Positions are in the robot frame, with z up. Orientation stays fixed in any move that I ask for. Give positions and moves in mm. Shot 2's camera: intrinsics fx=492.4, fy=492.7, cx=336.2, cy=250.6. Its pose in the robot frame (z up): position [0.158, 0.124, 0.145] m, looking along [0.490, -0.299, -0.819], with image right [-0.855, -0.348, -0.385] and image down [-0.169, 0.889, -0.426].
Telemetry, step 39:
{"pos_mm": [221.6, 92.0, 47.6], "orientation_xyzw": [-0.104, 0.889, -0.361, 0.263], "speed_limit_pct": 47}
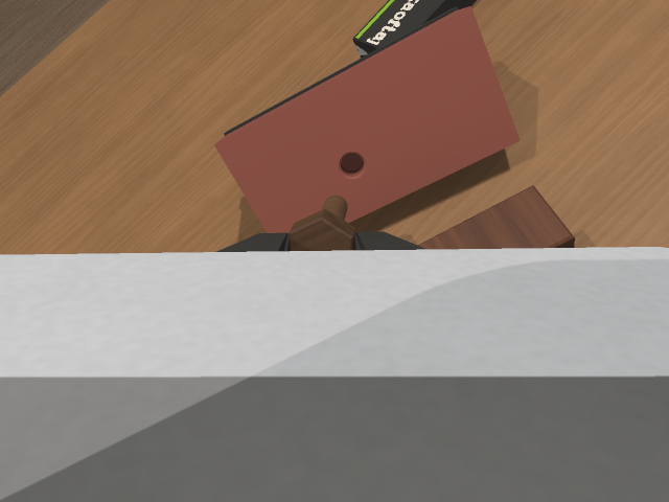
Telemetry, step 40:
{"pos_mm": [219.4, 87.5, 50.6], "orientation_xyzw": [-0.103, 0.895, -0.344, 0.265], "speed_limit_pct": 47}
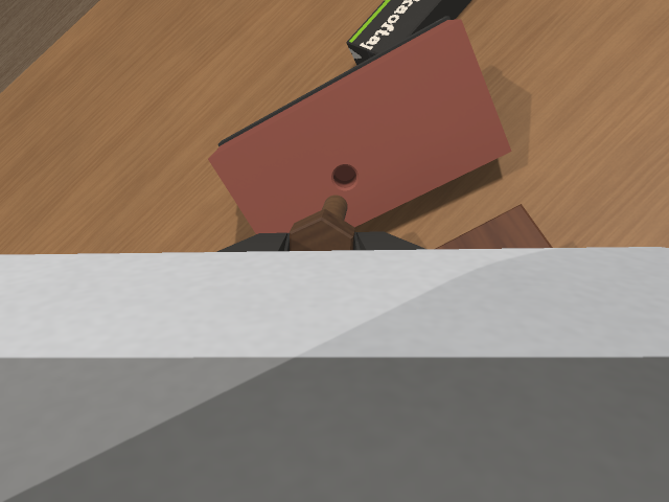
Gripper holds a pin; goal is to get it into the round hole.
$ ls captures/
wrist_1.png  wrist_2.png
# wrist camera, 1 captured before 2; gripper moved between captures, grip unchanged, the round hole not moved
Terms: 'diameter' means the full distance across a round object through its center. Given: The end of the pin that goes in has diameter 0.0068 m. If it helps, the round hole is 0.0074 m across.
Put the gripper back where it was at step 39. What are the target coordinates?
[221.6, 92.0, 47.6]

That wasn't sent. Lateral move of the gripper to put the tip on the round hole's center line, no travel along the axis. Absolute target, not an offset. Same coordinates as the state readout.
[216.8, 84.4, 51.7]
